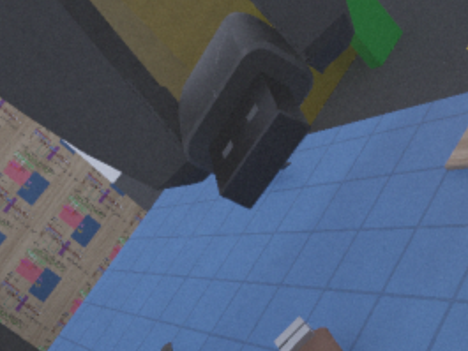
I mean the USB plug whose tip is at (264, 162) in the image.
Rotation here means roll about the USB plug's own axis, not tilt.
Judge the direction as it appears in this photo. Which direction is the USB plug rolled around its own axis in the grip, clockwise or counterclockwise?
Counterclockwise
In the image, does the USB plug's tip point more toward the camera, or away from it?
Toward
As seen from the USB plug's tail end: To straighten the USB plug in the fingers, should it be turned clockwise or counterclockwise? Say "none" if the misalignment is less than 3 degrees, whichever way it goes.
Counterclockwise
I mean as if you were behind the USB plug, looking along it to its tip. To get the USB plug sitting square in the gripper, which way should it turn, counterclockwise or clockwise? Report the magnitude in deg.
Counterclockwise, 14 degrees
